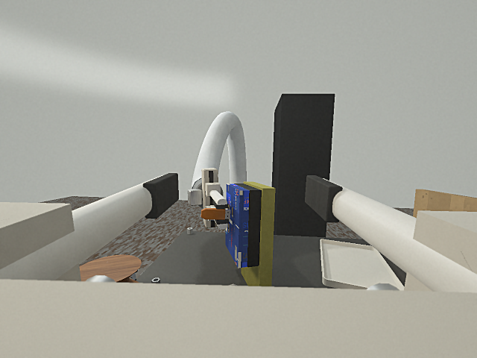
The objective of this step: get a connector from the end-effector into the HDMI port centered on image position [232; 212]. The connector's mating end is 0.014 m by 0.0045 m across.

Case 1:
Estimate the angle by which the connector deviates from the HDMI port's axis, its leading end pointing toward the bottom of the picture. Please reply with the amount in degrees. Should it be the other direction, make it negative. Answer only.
4

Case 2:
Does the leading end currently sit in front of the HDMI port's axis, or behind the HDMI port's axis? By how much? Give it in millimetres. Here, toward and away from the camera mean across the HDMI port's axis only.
Unclear from this view: probably between 26.0 mm in front and 2.0 mm behind. I'd look again from closer, or from another side.

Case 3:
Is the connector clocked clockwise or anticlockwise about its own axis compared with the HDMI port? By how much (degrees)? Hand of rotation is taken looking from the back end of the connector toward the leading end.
Hard to tell from this view: probably between 43° clockwise and 9° anticlockwise. A closer look or another angle would help.

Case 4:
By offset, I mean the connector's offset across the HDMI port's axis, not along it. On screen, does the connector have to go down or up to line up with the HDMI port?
Up

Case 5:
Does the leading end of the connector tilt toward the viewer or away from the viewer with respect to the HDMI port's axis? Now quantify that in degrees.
Hard to tell from this view: probably between 3° toward and 26° away. A closer look or another angle would help.

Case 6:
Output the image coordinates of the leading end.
(230, 214)

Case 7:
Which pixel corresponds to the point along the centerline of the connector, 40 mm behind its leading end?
(204, 213)

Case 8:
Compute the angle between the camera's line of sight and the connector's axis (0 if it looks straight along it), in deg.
75°

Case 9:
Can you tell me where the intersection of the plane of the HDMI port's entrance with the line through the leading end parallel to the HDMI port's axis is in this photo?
(234, 213)

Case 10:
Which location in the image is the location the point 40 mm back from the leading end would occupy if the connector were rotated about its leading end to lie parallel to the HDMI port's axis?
(204, 215)
